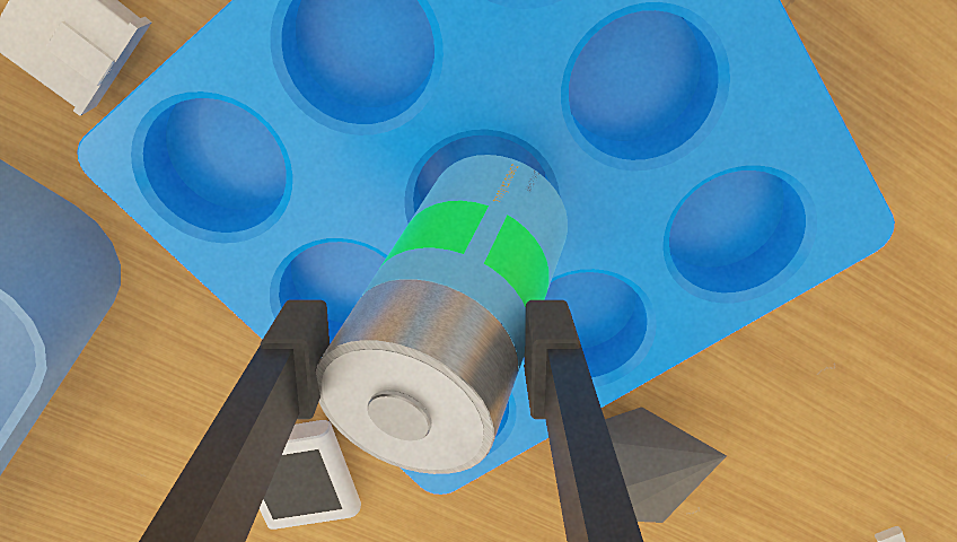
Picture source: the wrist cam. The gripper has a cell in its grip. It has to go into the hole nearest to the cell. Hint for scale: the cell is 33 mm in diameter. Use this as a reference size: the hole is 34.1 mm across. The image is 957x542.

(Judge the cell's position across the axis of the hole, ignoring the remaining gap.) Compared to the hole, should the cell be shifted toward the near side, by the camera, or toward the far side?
Toward the far side, 1 mm.

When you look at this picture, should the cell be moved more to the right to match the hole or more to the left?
left

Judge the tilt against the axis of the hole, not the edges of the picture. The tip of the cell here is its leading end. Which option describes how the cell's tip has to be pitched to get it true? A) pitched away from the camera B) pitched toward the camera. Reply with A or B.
A

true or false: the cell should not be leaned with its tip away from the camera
false

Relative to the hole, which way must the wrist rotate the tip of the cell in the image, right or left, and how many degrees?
Left, 18 degrees
